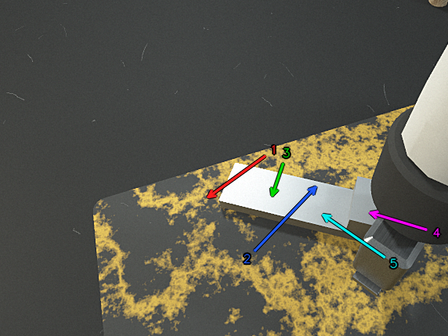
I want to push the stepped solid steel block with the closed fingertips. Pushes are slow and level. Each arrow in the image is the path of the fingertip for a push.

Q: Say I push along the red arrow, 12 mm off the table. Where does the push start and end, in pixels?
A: From [264, 156] to [208, 196]

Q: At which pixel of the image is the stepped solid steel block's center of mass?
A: [319, 203]

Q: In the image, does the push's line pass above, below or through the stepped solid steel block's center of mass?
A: Above it

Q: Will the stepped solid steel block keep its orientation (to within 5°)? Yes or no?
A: No
